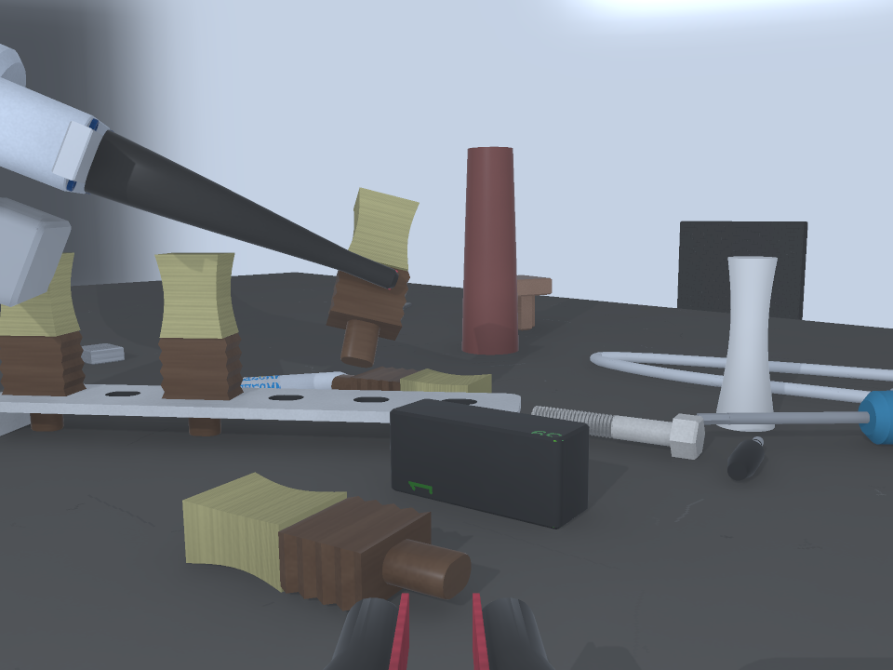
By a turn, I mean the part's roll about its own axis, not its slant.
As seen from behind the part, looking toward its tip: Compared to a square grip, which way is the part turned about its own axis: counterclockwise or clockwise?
Clockwise

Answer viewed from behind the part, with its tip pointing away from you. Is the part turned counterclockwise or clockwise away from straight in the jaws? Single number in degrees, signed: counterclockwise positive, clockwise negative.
-7

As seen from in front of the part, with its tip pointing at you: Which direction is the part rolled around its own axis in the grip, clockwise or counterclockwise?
Counterclockwise
